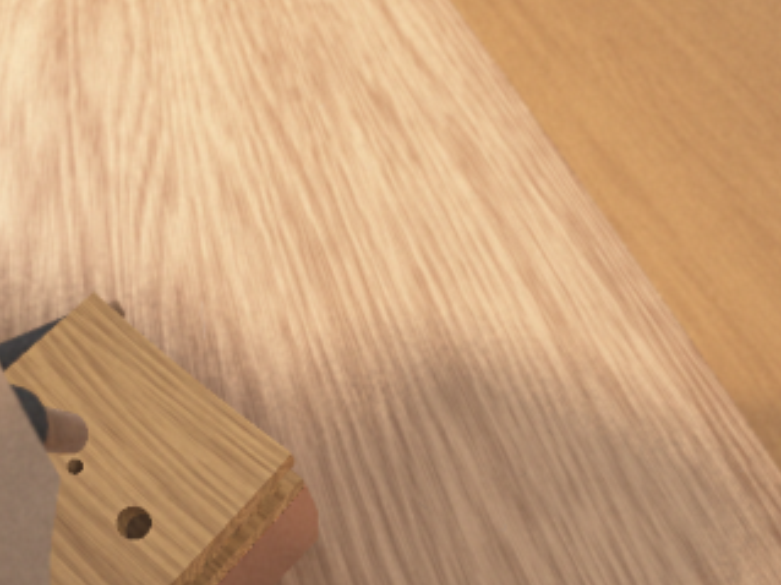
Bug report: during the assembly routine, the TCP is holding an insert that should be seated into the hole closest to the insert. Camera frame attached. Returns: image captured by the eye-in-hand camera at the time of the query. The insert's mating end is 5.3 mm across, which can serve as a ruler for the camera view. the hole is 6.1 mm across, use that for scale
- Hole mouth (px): (133, 523)
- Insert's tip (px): (69, 433)
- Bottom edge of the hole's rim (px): (131, 539)
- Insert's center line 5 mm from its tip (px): (51, 430)
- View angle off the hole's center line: 23°
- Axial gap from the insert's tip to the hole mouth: 39.0 mm
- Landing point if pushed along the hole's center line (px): (156, 517)
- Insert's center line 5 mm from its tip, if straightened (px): (54, 417)
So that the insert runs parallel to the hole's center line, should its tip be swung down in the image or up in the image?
Down
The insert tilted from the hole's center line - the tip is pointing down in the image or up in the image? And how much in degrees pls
Up, 18°
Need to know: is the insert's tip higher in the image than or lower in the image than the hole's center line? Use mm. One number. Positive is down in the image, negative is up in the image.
-1.5
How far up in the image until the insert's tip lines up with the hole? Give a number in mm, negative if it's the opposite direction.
-1.5
